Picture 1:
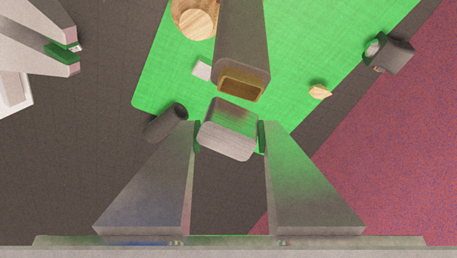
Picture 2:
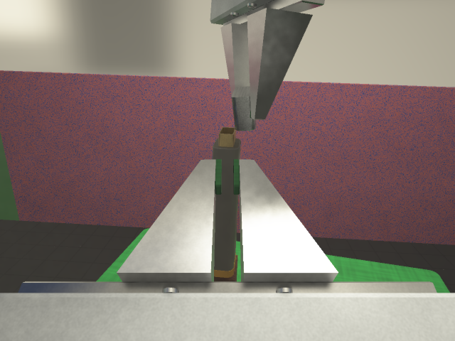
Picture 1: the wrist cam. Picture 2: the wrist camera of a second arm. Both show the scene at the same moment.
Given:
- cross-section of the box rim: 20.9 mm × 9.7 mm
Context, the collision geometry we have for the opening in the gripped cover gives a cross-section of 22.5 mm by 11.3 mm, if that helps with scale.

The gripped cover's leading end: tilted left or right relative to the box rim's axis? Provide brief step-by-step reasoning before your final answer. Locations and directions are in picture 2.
Leading end at [246, 123]
20 mm back along its center line: [244, 93]
If it were straight, that would be at [248, 92]
The difference has a component of 4.6 px left
At about 1.58 px/mm, that's 4.6 / 1.58 = 2.9 mm
Its tail end leans asin(2.9 / 20) = 8° that way, so its leading end points right
So: right
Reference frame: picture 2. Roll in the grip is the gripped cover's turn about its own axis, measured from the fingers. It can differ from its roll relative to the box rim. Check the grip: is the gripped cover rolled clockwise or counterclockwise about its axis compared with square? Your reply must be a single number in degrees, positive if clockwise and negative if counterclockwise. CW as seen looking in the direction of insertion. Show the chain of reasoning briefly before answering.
Across its leading end, its midline runs from [236, 124] to [257, 123]
Square in the fingers, that would run from [237, 125] to [256, 121]
So it's rolled about 24° clockwise
So: 24
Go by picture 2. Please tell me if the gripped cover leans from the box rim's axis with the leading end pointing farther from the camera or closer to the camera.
farther
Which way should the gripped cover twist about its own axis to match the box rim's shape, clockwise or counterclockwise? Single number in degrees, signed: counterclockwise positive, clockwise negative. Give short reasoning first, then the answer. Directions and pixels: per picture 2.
Across its leading end, its midline runs from [236, 124] to [257, 123]
Matched to the box rim, that would run from [236, 124] to [257, 122]
So it's rolled about 2° clockwise
So: 2
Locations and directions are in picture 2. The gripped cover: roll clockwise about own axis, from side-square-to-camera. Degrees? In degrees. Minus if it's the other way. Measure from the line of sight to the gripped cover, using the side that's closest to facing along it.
7
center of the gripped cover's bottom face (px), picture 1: [231, 115]
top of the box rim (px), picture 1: [240, 89]
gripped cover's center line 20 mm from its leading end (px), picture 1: [226, 140]
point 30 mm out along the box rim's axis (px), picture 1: [239, 135]
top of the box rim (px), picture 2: [227, 130]
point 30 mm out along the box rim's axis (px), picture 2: [229, 84]
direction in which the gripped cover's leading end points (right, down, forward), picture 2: [0.12, 0.88, 0.46]
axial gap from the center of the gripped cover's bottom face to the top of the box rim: 5.1 mm
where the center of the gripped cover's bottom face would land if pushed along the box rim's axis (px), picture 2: [246, 131]
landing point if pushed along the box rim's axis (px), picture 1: [232, 108]
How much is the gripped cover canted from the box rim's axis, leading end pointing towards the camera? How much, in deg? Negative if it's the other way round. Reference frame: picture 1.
-10
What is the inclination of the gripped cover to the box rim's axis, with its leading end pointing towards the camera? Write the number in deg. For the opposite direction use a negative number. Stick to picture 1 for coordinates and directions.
-10
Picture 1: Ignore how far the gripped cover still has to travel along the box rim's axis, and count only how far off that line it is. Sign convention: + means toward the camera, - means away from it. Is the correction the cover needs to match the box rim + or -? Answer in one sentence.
The correction is +.
